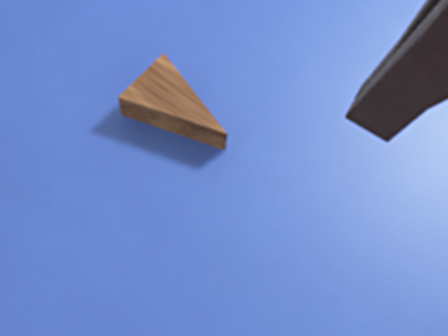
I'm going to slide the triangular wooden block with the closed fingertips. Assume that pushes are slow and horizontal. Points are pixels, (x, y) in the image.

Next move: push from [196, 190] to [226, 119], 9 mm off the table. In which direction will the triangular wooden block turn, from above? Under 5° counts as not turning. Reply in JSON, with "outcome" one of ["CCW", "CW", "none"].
{"outcome": "CCW"}

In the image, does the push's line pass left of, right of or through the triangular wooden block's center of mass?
Right of it

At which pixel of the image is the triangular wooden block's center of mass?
[169, 102]

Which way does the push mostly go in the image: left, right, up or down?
up
